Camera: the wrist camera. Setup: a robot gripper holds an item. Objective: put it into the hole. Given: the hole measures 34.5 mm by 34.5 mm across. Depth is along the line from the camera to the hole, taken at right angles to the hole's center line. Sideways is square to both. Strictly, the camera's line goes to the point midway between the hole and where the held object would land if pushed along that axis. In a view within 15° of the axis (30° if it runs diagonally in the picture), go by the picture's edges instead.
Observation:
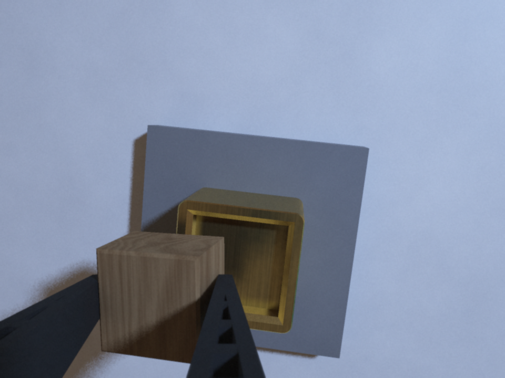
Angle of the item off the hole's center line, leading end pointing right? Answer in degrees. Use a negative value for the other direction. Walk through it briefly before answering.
Leading end at [180, 279]
20 mm back along its center line: [153, 302]
If it were straight, that would be at [162, 303]
The difference has a component of 9.0 px left
At about 3.39 px/mm, that's 9.0 / 3.39 = 2.7 mm
Its back end leans asin(2.7 / 20) = 8° that way, so its leading end points right
=> 8

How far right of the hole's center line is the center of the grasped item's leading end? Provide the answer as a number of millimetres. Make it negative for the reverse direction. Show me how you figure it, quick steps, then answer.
Leading end at [180, 279], hole at [235, 268]
Gap along the axis ≈ 11.0 mm
Pushed straight in, it lands at [188, 268]
Its miss has a component of 40.6 px left
Scale that way ≈ 2.77 px/mm
Offset = 40.6 / 2.77 = 14.7 mm
=> -14.7

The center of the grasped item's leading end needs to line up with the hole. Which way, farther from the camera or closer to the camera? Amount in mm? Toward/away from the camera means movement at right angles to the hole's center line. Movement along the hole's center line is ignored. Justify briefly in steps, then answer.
Leading end at [180, 279], hole at [235, 268]
Gap along the axis ≈ 11.0 mm
Pushed straight in, it lands at [188, 268]
Its miss has a component of 24.4 px farther from the camera
Scale that way ≈ 2.62 px/mm
Offset = 24.4 / 2.62 = 9.3 mm
=> 9.3 mm closer

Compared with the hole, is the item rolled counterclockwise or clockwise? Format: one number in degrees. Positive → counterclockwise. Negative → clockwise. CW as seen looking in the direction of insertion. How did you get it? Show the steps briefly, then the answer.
Across its leading end, its midline runs from [179, 236] to [181, 321]
Matched to the hole, that would run from [183, 236] to [177, 320]
So it's rolled about 6° counterclockwise
=> 6

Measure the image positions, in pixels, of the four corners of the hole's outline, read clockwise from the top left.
[192, 215], [288, 227], [277, 319], [184, 306]

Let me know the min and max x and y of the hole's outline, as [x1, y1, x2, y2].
[184, 215, 288, 319]

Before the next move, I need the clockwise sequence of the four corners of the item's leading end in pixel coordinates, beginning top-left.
[138, 233], [222, 238], [223, 326], [141, 316]

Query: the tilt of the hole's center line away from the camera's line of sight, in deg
20

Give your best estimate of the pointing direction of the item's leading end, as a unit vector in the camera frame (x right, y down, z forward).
[0.24, -0.14, 0.96]

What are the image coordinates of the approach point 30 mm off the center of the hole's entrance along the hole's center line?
[221, 301]

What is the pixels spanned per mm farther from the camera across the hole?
2.7

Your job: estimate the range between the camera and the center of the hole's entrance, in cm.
16.1 cm

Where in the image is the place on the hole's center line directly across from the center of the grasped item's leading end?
[230, 278]

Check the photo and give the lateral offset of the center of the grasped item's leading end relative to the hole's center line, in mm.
17.4
